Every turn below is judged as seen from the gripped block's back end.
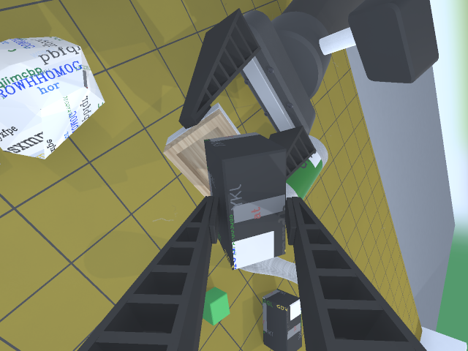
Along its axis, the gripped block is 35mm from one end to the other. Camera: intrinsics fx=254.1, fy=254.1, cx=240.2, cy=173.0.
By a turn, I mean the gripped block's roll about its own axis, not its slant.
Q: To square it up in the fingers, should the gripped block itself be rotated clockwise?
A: yes

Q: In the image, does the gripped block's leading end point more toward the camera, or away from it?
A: away

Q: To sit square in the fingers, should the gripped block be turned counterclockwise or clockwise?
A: clockwise
